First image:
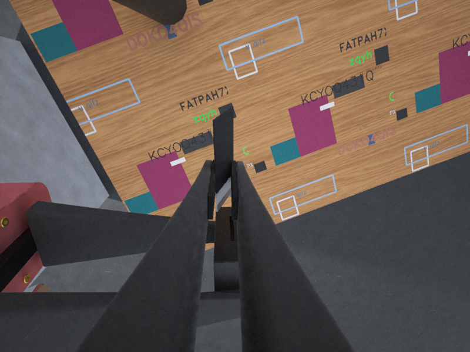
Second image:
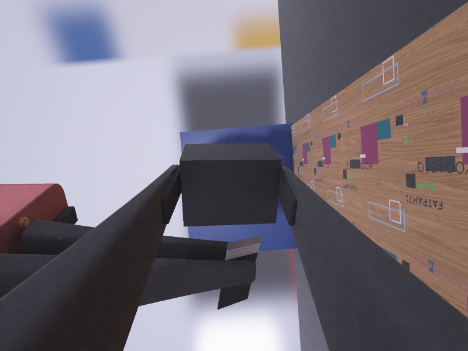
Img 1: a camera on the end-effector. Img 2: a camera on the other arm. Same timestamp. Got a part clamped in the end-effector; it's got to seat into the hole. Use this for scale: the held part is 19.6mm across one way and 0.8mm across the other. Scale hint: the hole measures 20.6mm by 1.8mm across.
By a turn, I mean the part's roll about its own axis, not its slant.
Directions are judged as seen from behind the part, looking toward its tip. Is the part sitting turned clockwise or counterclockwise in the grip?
Clockwise
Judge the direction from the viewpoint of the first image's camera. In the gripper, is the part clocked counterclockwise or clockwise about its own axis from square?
Clockwise
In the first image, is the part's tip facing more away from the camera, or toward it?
Away
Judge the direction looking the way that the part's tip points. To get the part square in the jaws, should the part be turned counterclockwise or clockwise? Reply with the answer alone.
Counterclockwise
